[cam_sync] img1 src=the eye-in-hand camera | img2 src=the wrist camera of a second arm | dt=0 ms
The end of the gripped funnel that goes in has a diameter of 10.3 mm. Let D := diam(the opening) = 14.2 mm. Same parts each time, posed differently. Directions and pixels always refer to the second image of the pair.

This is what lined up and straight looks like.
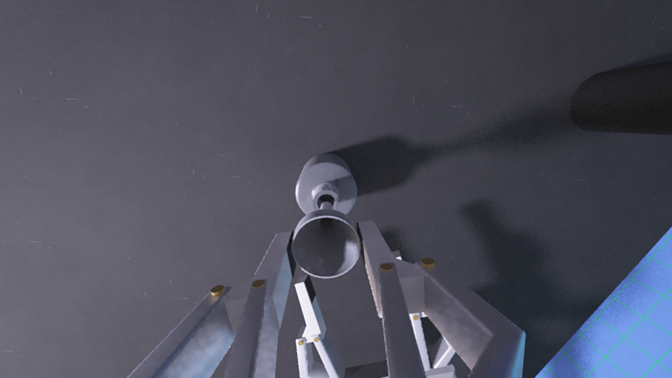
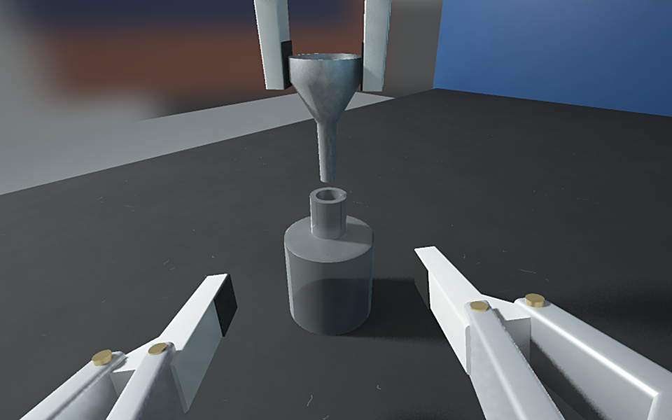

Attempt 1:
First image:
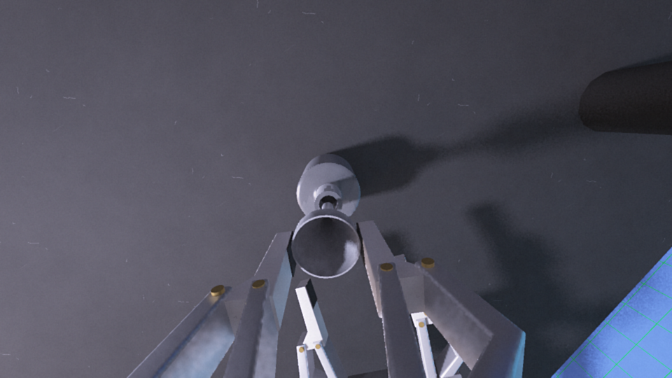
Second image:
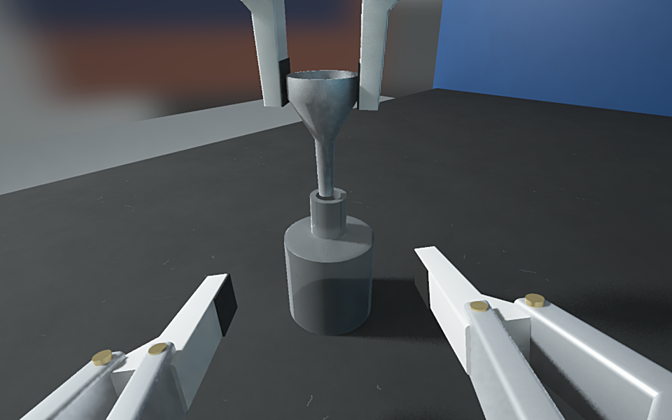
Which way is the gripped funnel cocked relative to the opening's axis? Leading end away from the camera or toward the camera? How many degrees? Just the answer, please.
0°
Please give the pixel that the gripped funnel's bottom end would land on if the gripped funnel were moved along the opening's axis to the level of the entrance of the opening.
[326, 196]
